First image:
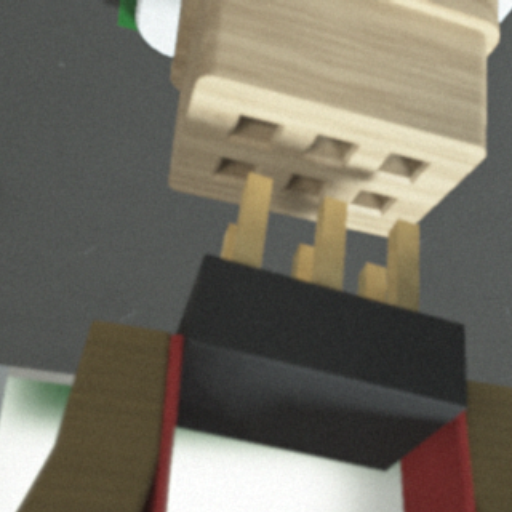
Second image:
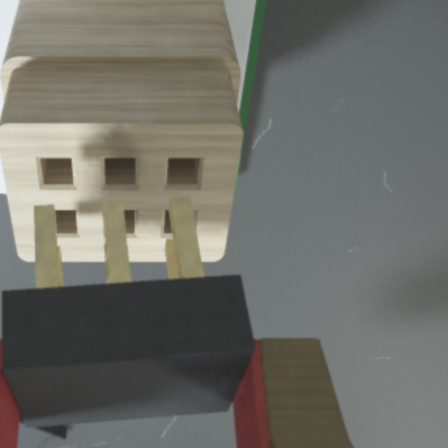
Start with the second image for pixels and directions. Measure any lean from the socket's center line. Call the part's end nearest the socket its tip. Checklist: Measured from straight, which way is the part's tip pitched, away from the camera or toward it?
The tip is pitched 13° toward the camera.

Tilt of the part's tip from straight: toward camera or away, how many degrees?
Toward, 13°

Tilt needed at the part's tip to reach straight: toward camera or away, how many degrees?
Away, 13°

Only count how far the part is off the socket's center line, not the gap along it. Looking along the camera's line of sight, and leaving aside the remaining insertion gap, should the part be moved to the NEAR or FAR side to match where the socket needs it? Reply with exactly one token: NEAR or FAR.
FAR

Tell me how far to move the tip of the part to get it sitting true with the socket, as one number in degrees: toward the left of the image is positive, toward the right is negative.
-5°

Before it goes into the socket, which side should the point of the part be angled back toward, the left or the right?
It should be angled back toward the right.

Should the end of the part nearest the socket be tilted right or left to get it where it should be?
right

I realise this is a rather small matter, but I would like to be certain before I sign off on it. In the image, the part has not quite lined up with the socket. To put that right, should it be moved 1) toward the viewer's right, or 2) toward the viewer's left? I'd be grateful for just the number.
1

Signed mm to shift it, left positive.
-1.3 mm
